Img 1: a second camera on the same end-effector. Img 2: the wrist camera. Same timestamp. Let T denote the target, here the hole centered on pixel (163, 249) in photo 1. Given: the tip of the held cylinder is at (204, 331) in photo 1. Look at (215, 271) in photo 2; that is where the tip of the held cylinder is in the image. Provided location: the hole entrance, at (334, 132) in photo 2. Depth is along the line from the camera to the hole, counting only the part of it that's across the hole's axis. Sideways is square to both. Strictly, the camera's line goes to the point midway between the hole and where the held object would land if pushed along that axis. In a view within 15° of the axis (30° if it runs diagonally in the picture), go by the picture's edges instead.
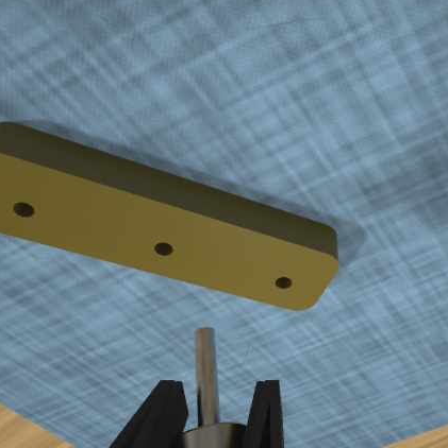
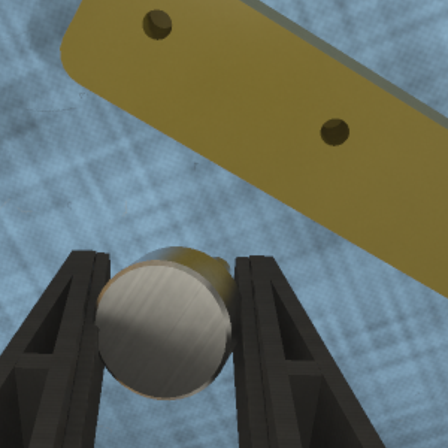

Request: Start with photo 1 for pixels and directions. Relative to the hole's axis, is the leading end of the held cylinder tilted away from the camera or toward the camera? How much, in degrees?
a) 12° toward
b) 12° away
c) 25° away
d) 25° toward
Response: a

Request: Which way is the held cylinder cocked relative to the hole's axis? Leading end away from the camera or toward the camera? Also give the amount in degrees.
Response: 12° toward

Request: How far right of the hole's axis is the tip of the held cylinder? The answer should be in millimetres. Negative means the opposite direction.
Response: 15.2

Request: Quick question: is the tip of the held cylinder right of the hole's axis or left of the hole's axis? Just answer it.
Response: right

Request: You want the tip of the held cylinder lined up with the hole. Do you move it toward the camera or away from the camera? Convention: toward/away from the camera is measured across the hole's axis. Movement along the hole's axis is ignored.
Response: away

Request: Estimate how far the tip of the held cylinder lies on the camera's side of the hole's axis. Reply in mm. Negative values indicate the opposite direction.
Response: 16.6

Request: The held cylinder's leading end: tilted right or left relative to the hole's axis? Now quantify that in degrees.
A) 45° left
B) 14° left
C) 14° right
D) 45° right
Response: B
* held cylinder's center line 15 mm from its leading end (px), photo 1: (207, 397)
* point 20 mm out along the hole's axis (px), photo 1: (147, 302)
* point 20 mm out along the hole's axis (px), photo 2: (345, 171)
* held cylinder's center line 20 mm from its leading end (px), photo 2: (184, 305)
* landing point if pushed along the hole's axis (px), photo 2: (225, 175)
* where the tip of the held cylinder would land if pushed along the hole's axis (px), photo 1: (226, 219)

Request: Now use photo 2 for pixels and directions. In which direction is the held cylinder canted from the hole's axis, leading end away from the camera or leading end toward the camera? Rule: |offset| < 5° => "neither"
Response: away

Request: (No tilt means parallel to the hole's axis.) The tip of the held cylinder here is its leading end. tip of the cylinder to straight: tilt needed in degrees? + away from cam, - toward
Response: -17°
